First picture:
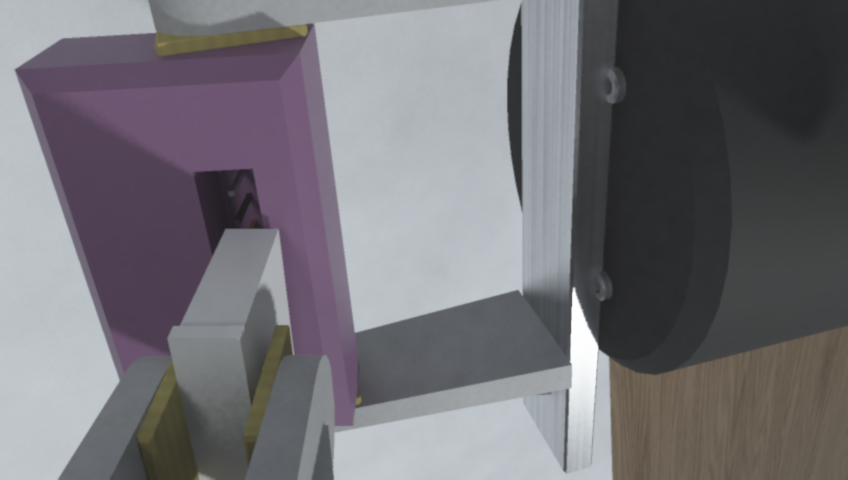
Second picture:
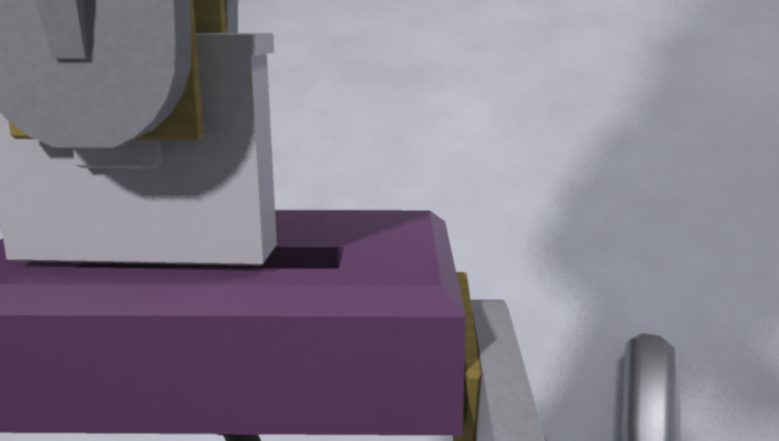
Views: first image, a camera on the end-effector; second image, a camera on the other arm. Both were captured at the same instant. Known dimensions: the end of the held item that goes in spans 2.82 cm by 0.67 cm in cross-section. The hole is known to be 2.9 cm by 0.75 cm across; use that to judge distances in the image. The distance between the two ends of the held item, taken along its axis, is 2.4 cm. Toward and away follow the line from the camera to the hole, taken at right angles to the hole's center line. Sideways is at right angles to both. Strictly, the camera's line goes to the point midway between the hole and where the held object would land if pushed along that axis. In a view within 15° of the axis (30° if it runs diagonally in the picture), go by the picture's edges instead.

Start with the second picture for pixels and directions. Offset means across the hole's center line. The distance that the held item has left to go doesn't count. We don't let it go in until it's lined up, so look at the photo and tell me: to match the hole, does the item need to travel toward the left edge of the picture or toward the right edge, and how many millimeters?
Toward the right edge, 7.5 mm
